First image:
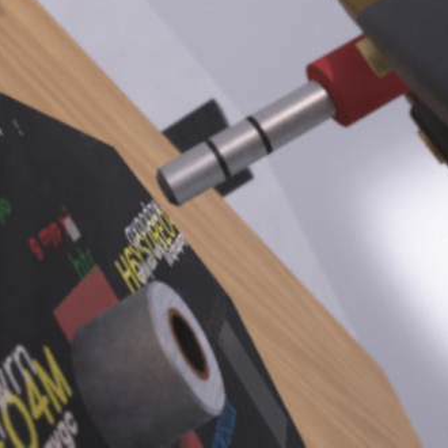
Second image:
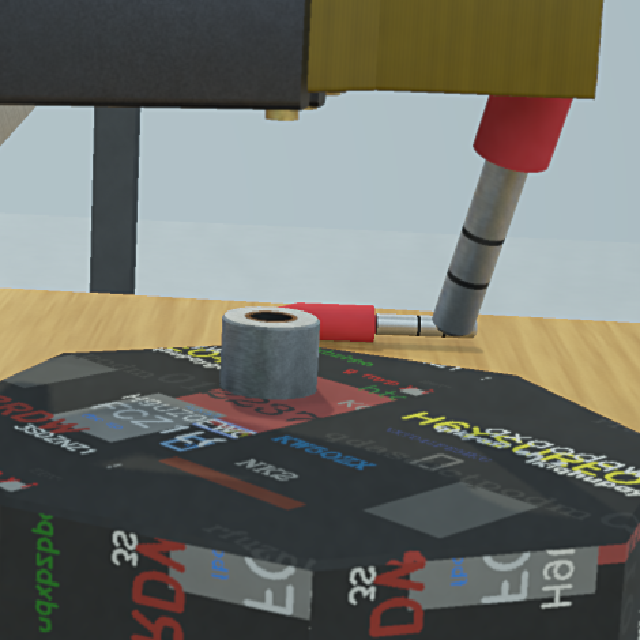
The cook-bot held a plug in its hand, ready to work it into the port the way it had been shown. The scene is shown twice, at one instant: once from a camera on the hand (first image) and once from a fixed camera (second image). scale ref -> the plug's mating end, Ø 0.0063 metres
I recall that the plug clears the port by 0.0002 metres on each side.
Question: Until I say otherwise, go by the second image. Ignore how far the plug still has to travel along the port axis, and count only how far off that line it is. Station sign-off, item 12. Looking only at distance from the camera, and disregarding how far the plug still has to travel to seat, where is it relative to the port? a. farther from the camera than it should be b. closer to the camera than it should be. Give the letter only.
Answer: b

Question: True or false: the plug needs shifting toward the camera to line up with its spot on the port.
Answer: False

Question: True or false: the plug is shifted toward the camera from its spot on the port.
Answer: True

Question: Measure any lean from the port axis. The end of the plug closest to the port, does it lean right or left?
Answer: It leans left.

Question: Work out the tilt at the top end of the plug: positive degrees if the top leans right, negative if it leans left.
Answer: +12°

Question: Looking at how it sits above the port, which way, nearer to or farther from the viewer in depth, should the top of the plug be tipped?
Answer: Away from the viewer

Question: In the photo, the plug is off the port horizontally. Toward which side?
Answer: The right side
